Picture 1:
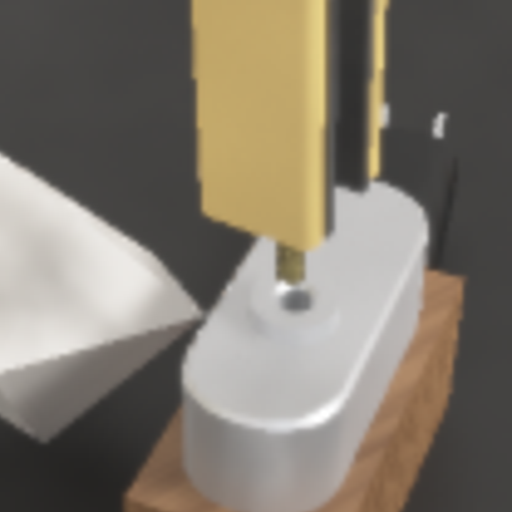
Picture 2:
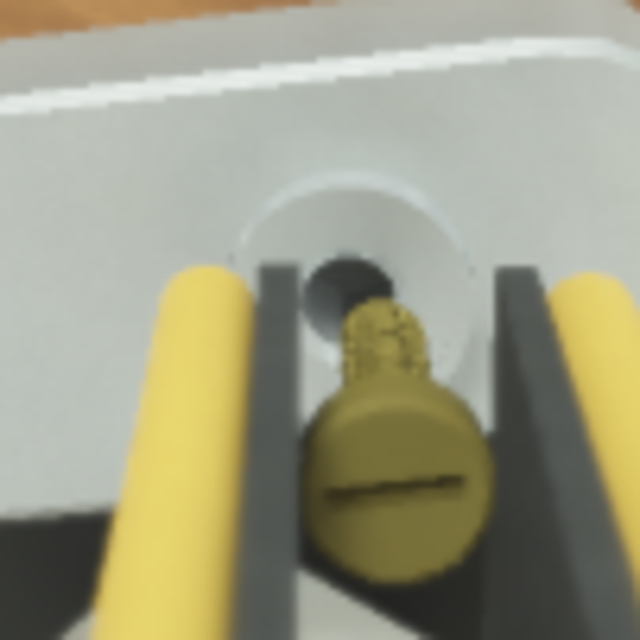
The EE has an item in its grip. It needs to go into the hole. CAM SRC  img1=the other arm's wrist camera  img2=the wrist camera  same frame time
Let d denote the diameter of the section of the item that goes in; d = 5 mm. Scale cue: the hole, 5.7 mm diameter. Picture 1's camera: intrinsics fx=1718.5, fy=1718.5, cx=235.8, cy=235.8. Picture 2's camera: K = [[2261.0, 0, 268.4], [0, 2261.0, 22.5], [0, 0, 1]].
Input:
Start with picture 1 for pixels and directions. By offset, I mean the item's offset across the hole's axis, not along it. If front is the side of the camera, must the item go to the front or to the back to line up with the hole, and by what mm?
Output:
To the back, 1.7 mm.

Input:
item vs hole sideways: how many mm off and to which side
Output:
0.9 mm, left

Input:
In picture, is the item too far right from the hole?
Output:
No
